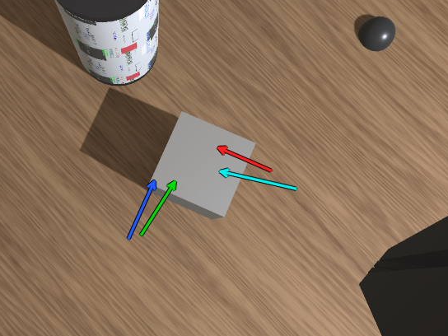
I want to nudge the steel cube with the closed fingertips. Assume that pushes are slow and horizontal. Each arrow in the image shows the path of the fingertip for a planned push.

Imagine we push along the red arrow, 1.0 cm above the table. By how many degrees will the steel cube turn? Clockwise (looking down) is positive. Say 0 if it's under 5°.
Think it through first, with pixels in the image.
The push goes from [270, 170] to [218, 147].
In the image, it goes mostly left.
The center of mass is at [198, 170]. Projected to the push's height, it's at [195, 173].
The push's line passes above the center of mass.
Pushing left, above the center of mass, turns it counterclockwise.
Answer: -30
